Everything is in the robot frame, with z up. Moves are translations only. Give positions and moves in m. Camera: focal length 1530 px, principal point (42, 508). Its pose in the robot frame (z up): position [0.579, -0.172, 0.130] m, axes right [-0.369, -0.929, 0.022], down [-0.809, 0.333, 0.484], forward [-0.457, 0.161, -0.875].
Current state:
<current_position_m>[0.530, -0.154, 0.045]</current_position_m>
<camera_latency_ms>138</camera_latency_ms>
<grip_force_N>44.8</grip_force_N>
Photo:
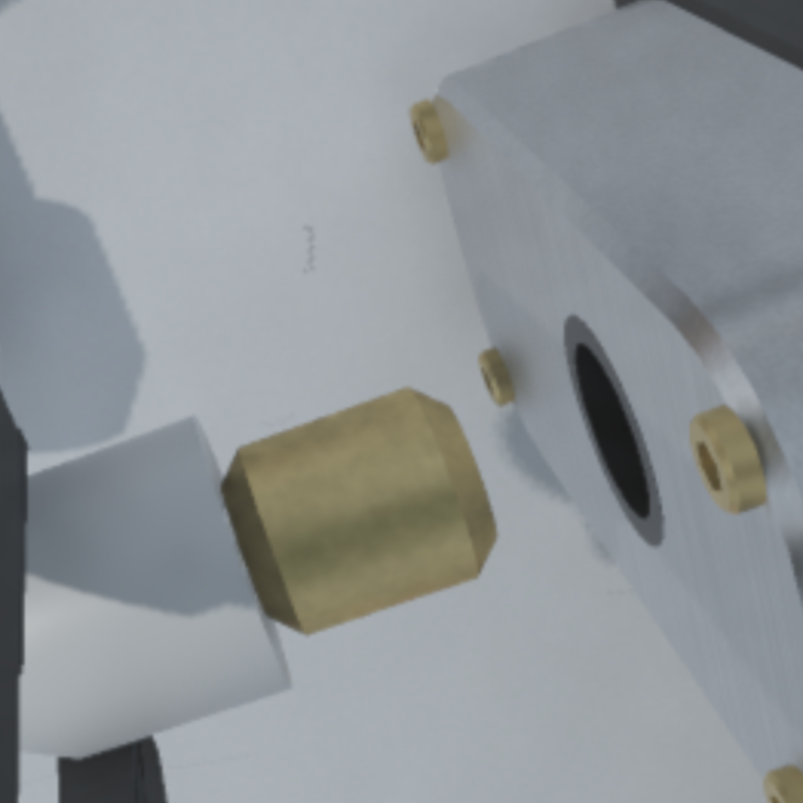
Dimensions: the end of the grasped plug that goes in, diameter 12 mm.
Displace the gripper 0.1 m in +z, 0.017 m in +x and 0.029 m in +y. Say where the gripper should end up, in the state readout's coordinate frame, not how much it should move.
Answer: [0.547, -0.125, 0.145]
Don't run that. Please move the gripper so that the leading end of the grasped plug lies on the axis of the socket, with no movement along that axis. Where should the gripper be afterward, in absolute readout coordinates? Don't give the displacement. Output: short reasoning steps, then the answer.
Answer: Now at [0.530, -0.154, 0.045]
Move by [-0.007, 0.000, -0.010]
x: 0.530 - 0.007 = 0.523
y: -0.154 + 0.000 = -0.154
z: 0.045 - 0.010 = 0.035
Answer: [0.523, -0.154, 0.035]
